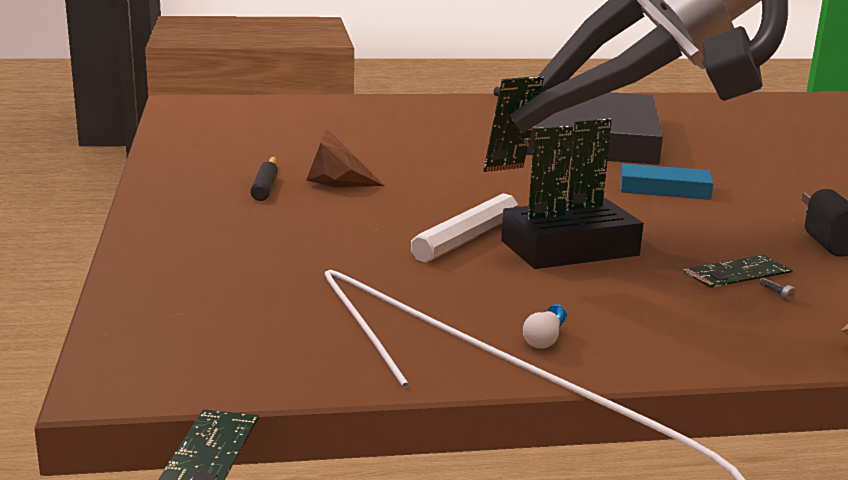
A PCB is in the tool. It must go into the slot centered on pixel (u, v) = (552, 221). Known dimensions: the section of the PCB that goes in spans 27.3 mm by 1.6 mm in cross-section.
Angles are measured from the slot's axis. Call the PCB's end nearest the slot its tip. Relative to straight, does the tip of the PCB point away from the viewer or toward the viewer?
away
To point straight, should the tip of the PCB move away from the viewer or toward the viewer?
toward
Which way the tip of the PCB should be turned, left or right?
It should be turned to the right.
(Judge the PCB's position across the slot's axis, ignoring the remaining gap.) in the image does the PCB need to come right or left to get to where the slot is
right
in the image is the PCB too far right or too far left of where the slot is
too far left
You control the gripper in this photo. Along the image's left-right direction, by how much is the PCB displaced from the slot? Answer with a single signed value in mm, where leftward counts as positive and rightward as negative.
+34.3 mm
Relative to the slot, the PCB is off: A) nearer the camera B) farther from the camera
A
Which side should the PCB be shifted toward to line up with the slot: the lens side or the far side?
the far side
